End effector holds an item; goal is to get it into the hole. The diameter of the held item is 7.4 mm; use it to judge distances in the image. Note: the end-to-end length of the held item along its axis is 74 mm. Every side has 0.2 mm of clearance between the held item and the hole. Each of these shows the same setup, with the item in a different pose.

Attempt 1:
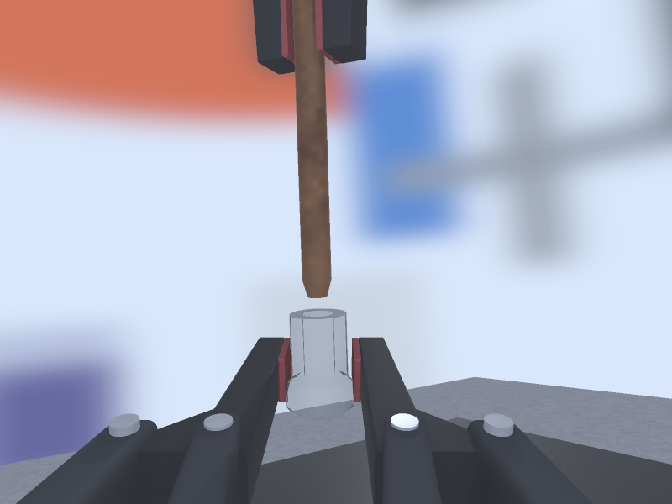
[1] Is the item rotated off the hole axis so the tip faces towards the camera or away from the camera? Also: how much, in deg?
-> 0 deg
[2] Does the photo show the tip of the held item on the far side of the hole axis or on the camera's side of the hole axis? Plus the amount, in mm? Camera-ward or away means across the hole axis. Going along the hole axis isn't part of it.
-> 0 mm
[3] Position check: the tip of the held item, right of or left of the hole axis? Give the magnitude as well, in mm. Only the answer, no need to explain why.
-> 0 mm
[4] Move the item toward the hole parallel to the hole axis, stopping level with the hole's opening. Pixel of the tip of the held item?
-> [317, 313]

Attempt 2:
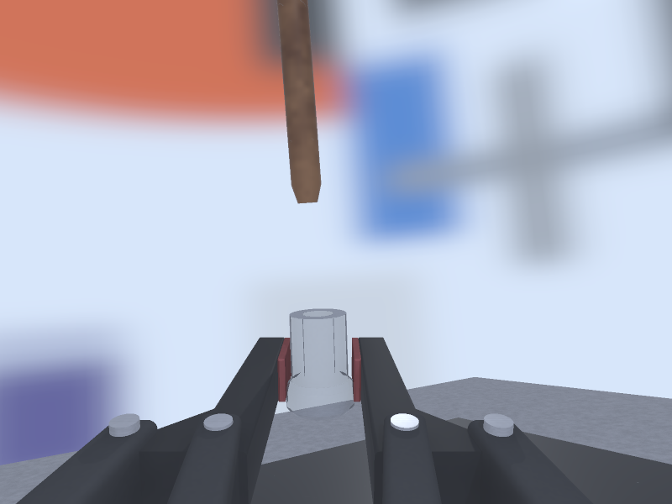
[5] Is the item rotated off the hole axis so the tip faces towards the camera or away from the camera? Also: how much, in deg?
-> 2 deg away
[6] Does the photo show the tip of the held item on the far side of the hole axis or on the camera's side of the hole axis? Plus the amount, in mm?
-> 0 mm
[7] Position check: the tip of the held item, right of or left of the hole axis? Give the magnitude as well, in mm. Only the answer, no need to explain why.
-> 2 mm left
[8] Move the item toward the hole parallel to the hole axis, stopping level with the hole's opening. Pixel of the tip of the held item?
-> [311, 313]

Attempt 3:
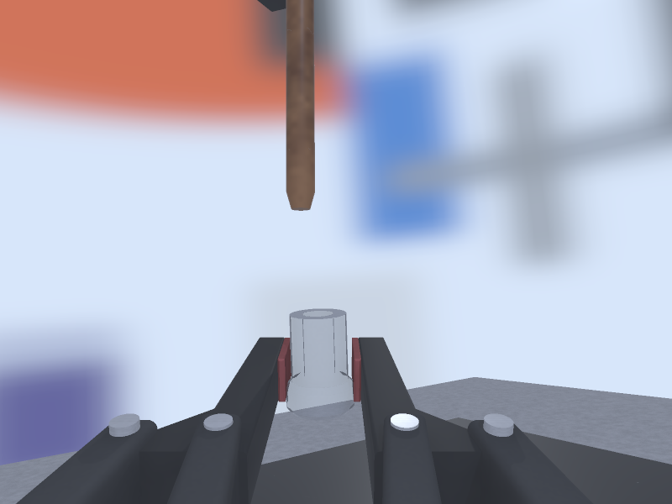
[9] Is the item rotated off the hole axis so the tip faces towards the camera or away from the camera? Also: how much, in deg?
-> 7 deg towards
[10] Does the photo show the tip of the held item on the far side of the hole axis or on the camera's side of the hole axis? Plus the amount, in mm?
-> 4 mm to the far side
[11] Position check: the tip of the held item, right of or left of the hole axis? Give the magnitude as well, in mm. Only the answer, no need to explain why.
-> 3 mm left
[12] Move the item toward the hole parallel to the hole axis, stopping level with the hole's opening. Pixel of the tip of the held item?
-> [304, 311]

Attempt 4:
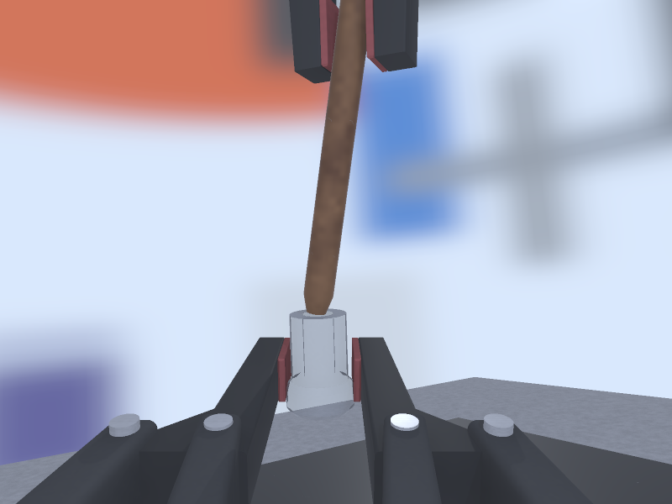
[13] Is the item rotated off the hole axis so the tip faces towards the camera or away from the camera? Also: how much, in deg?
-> 6 deg away
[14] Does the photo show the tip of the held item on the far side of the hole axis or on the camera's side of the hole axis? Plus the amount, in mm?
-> 1 mm to the camera's side
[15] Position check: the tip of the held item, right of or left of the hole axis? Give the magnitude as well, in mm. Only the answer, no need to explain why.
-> 0 mm
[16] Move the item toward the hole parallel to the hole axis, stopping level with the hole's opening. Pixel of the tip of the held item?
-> [316, 314]

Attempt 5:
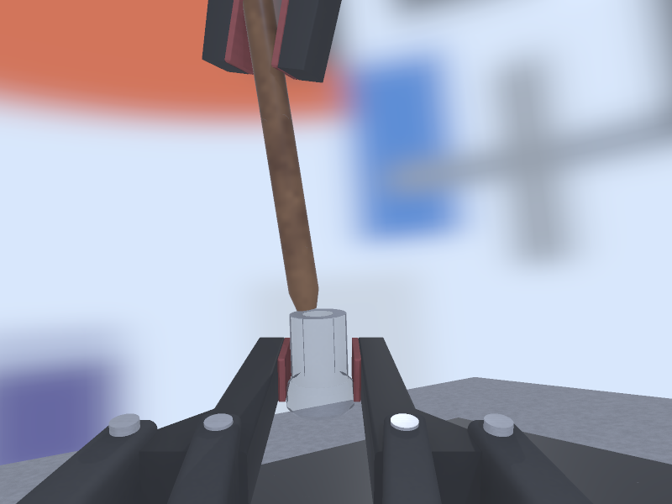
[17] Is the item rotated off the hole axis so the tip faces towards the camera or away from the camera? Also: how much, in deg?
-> 2 deg towards
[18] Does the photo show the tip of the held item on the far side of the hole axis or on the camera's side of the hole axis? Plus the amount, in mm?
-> 3 mm to the camera's side
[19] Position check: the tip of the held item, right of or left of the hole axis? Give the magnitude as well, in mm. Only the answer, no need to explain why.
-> 3 mm left
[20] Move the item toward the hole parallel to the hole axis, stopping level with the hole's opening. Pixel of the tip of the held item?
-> [307, 316]

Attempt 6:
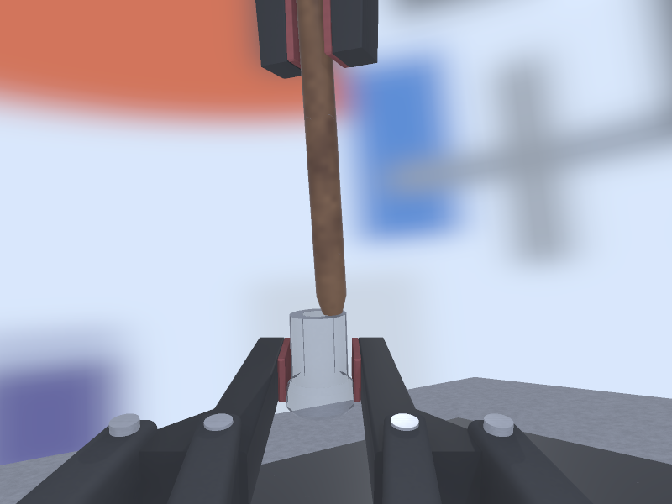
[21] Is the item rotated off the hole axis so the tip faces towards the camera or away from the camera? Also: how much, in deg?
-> 5 deg away
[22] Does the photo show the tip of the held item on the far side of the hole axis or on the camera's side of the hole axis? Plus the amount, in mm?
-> 3 mm to the camera's side
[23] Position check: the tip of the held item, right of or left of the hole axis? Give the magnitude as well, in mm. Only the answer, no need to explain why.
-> 4 mm right
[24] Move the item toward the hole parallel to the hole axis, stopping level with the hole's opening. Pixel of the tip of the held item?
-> [332, 315]

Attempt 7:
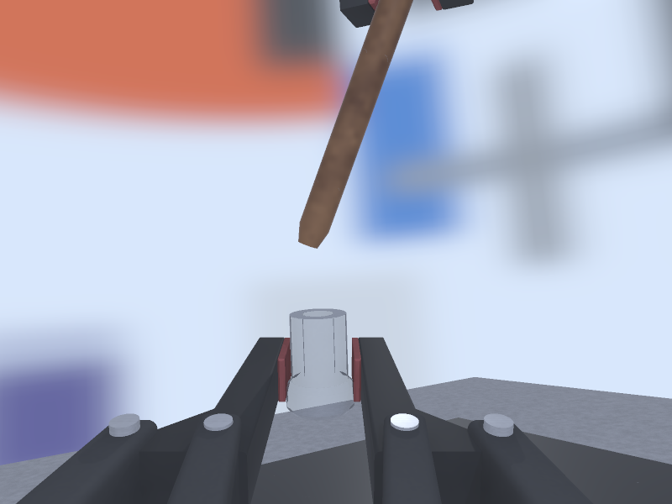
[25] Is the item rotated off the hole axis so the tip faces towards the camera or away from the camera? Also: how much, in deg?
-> 4 deg away
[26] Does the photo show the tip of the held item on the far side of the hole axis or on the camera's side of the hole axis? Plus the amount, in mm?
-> 4 mm to the camera's side
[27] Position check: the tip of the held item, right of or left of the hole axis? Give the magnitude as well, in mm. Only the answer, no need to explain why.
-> 2 mm left
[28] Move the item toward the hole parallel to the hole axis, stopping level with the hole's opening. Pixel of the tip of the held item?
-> [310, 316]

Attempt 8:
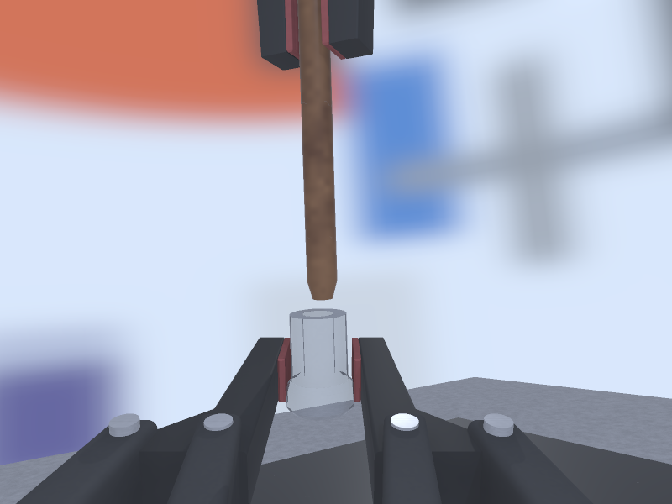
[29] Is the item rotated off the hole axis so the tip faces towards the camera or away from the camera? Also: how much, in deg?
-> 0 deg
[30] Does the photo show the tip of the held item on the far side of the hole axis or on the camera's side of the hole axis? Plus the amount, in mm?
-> 3 mm to the camera's side
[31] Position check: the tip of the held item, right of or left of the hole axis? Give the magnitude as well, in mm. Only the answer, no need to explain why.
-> 1 mm right
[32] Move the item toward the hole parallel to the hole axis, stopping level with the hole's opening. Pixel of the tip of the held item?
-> [323, 315]
